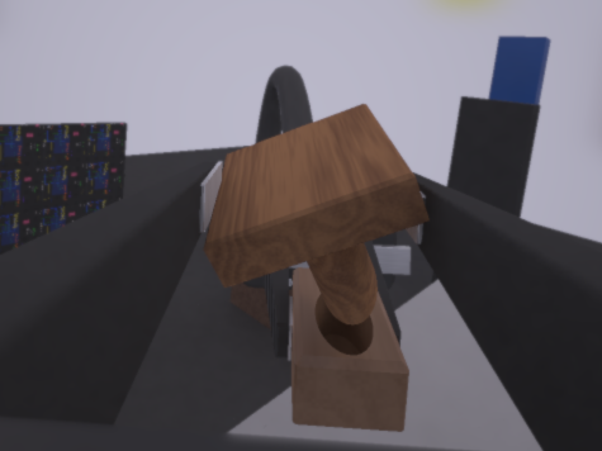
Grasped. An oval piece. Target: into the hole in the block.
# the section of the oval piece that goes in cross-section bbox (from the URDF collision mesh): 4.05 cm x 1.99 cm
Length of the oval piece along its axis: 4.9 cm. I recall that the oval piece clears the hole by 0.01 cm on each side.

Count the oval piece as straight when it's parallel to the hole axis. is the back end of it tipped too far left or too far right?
left
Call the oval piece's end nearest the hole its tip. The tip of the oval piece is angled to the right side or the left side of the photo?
It is angled to the right side.
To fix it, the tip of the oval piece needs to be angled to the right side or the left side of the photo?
It needs to be angled to the left side.
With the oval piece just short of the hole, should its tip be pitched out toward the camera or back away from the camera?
Out toward the camera
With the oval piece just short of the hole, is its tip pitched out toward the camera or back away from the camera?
Back away from the camera
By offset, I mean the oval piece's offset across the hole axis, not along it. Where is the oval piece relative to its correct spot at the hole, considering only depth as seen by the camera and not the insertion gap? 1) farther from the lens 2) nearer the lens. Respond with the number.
2
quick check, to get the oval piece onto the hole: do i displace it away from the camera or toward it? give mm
away from the camera, 2 mm
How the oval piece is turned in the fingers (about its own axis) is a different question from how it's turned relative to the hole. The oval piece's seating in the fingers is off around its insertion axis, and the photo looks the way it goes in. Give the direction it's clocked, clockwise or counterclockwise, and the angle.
counterclockwise, 3°
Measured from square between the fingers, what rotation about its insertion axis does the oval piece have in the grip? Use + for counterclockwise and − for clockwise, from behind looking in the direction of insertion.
3°
